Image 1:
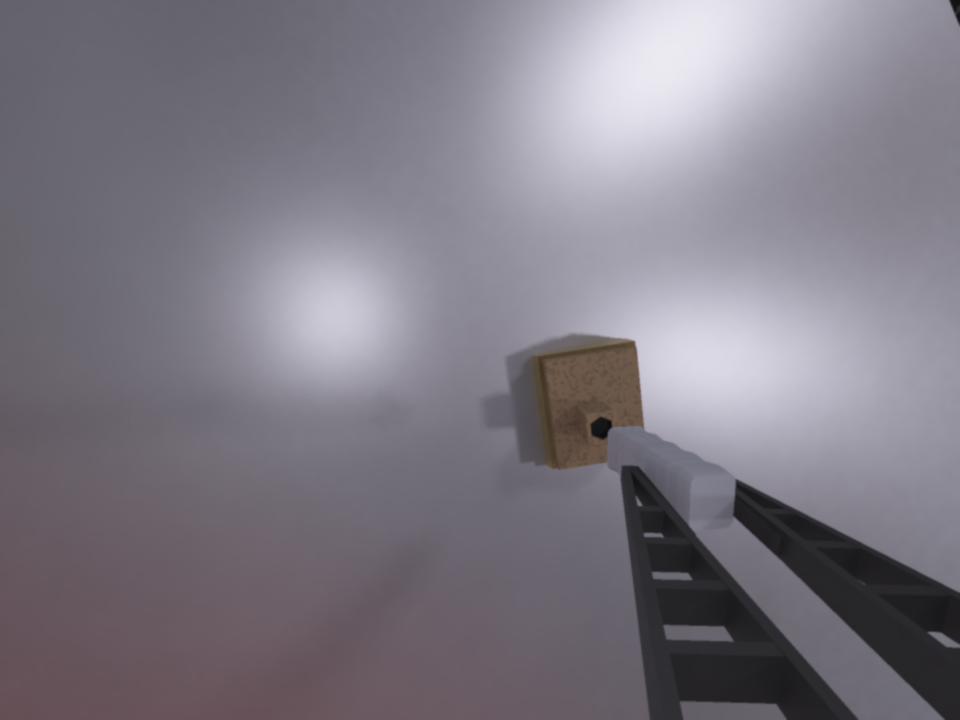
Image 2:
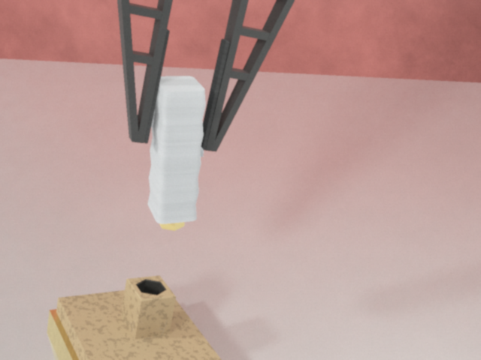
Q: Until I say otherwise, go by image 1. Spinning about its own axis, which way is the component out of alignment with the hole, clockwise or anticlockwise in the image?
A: It's out clockwise.
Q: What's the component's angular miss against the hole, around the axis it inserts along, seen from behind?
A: 8 degrees clockwise
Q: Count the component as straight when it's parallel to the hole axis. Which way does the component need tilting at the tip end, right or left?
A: Right
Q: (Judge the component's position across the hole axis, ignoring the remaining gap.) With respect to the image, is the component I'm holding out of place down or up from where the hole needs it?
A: up
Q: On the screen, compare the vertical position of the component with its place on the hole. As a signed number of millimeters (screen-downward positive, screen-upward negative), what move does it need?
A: +3.3 mm
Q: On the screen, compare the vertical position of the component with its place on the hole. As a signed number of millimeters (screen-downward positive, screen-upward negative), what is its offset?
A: -3.3 mm
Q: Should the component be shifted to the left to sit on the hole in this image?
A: No
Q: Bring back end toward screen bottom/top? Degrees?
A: Toward screen bottom, 3°
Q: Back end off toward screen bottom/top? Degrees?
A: Toward screen top, 3°
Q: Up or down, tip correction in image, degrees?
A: Up 3°
